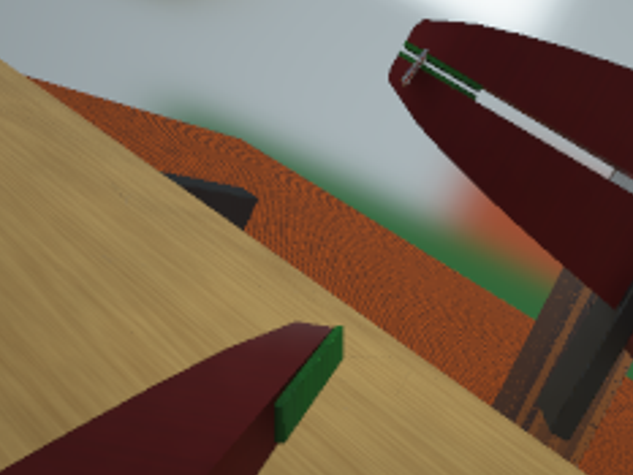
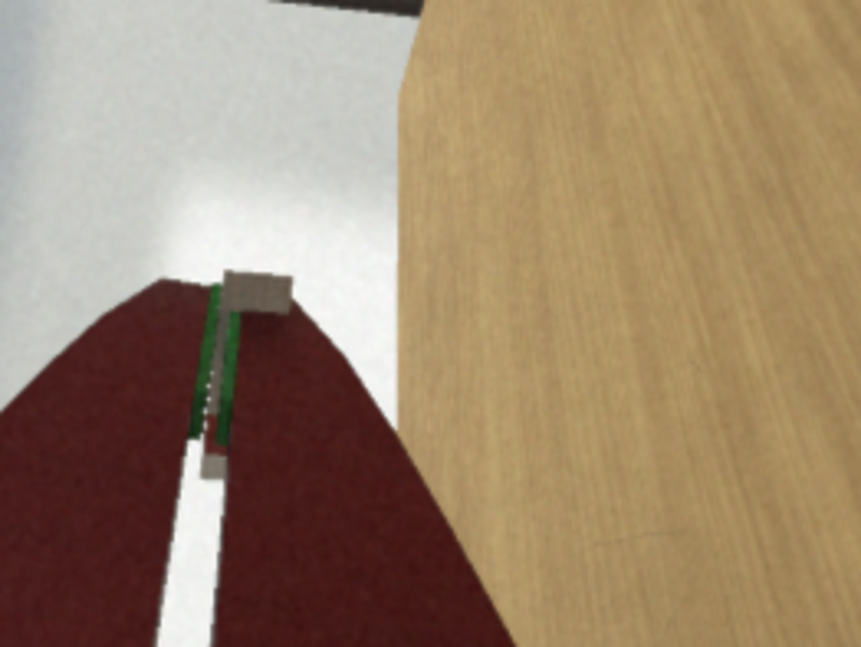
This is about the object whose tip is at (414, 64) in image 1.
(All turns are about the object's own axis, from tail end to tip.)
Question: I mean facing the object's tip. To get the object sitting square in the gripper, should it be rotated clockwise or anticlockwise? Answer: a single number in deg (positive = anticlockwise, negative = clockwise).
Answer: 7
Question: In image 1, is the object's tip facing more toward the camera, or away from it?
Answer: Toward
